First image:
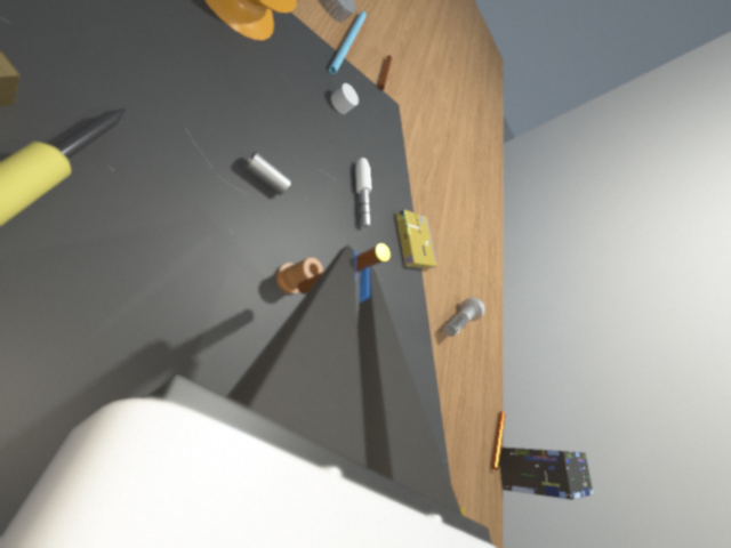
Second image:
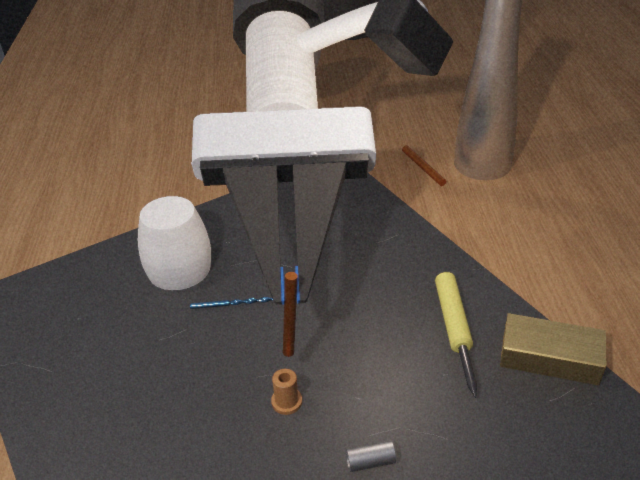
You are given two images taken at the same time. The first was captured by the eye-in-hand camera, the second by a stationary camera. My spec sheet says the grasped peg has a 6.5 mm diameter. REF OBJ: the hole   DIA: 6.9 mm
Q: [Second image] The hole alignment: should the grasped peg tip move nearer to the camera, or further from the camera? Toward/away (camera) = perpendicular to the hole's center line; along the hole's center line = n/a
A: nearer
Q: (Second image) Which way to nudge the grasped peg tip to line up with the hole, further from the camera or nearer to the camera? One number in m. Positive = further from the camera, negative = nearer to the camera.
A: -0.015
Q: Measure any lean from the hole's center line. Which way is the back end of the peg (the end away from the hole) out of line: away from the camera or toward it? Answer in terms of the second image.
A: Away from the camera
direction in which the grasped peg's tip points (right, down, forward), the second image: [-0.05, 0.80, 0.60]
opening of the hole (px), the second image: [284, 377]
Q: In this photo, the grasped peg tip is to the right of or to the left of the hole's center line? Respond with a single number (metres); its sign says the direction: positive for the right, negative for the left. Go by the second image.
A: +0.004
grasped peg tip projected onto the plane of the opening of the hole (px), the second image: [288, 355]
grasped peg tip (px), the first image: [303, 288]
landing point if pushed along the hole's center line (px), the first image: [299, 289]
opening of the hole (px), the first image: [313, 269]
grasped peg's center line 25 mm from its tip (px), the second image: [289, 320]
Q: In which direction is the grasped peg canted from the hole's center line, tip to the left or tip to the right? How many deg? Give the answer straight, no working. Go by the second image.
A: 5 deg left
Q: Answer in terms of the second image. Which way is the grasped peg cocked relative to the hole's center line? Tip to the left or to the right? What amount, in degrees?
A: 5 deg left
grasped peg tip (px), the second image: [288, 352]
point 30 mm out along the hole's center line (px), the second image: [280, 340]
